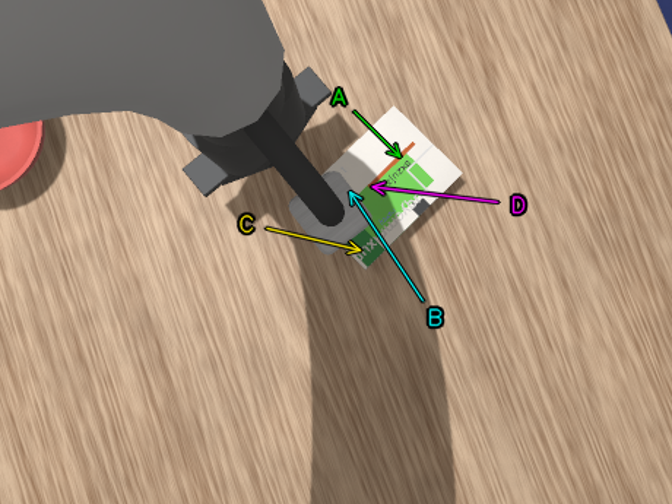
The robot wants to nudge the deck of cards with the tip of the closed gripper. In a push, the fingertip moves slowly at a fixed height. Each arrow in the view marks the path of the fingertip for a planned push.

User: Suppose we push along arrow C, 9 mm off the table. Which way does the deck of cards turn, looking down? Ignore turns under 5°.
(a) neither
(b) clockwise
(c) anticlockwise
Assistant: c
